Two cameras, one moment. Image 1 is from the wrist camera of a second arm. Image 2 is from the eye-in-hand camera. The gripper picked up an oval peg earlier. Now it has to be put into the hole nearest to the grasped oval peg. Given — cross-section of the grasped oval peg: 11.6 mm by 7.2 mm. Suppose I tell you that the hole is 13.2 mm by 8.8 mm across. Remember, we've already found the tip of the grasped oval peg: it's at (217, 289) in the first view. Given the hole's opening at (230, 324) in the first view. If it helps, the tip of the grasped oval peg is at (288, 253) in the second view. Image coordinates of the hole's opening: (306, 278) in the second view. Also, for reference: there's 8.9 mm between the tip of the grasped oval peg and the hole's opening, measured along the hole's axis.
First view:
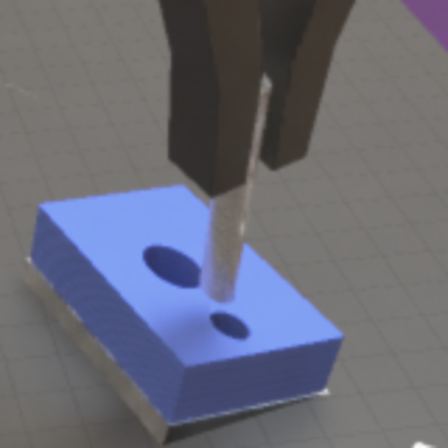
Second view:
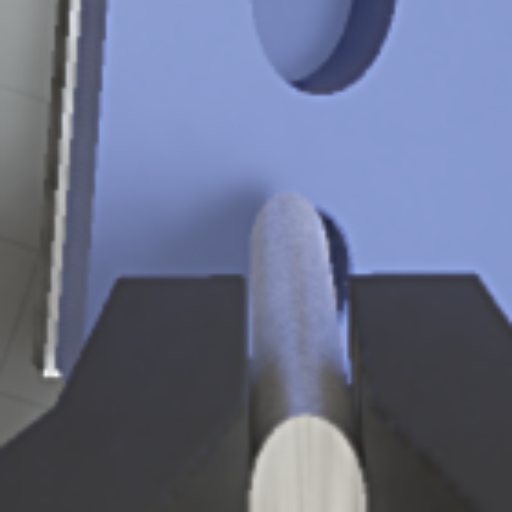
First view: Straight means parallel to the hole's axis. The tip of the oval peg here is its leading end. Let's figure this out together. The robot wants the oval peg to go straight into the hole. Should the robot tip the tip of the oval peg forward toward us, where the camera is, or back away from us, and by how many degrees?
Forward toward us, 13 degrees.
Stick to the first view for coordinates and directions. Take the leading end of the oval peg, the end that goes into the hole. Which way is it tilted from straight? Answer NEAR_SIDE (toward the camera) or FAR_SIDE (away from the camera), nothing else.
FAR_SIDE
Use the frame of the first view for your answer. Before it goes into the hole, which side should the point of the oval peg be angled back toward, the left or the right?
It should be angled back toward the left.
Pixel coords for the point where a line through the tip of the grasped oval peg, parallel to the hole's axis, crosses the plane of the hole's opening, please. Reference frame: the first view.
(208, 319)
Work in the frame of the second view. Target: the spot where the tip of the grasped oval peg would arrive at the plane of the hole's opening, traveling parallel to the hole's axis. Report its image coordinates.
(266, 238)
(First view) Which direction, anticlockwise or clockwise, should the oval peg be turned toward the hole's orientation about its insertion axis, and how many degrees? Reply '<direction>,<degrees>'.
clockwise,6
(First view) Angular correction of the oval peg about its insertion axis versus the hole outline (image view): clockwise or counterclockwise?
clockwise
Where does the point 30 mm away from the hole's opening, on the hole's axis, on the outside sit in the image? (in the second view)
(400, 342)
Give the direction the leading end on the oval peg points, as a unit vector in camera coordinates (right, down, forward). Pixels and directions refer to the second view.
[0.05, -0.02, 1.00]
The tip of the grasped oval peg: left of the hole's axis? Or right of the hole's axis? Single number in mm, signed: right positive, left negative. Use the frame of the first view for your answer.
-6
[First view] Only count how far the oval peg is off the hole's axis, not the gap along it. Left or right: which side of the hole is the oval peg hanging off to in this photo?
left
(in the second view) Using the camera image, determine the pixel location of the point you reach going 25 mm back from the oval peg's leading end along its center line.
(295, 335)
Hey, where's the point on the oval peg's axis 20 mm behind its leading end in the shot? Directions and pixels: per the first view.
(226, 227)
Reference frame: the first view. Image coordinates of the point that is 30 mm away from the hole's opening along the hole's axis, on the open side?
(261, 219)
